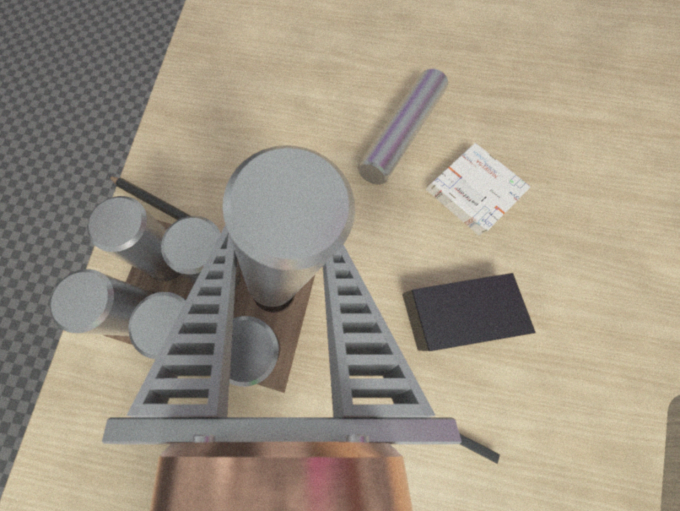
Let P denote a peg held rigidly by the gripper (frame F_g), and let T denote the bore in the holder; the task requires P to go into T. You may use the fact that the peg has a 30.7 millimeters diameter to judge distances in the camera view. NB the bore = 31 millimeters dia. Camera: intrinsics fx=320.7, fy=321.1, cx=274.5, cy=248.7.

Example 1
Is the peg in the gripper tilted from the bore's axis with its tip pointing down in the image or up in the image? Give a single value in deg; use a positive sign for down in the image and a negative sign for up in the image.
-3
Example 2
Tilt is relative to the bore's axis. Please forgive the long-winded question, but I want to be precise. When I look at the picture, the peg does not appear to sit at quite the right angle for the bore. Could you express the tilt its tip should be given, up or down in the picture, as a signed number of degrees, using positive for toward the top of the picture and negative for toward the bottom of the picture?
-3°
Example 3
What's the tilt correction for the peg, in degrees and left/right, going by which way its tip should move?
3° right
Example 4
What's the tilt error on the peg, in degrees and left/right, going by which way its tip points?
3° left
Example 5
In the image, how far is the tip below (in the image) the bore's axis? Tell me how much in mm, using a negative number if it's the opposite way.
0
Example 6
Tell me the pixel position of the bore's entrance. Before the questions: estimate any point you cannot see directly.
(273, 290)
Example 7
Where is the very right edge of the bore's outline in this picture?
(294, 290)
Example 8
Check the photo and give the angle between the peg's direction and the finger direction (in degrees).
72°
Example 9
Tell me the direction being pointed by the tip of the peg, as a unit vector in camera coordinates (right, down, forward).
[-0.04, 0.24, 0.97]
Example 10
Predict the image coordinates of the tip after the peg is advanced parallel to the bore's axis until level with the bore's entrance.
(273, 290)
